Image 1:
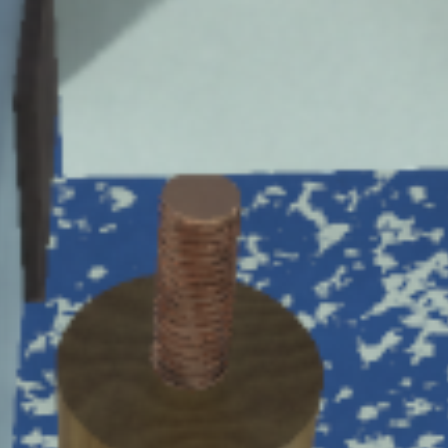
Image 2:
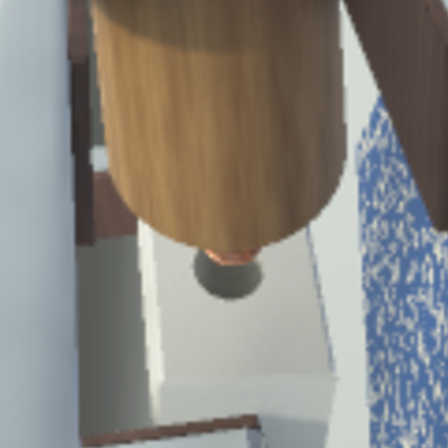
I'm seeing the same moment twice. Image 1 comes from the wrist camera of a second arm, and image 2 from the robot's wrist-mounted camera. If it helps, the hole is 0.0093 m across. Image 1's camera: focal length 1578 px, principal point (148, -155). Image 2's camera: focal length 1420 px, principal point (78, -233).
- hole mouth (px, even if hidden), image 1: (234, 99)
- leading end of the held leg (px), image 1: (201, 194)
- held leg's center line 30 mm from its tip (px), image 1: (185, 423)
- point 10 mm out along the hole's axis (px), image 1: (232, 180)
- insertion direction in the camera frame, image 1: [-0.01, -0.85, -0.52]
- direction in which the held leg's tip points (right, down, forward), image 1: [0.04, -0.89, -0.45]
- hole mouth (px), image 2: (228, 267)
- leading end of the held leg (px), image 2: (233, 237)
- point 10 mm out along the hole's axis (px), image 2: (231, 223)
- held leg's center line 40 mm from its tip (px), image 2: (218, 44)
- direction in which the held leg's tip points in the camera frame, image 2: [0.11, 0.73, 0.67]
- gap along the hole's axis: 12 mm
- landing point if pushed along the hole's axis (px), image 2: (229, 288)
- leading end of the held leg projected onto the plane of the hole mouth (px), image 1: (202, 102)
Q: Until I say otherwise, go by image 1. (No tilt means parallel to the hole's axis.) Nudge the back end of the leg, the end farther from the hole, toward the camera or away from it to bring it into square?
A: Away from it
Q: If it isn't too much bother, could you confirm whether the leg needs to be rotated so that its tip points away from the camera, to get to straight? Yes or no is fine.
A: No
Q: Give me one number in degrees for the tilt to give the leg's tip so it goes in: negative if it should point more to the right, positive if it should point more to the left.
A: +3°
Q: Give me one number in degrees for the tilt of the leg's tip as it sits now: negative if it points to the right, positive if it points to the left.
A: -3°
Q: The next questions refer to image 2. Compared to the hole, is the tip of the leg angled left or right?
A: Right.
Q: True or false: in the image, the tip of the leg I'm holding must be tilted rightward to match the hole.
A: False
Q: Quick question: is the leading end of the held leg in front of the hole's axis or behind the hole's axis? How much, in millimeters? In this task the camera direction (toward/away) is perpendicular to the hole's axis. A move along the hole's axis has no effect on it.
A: in front, 3 mm
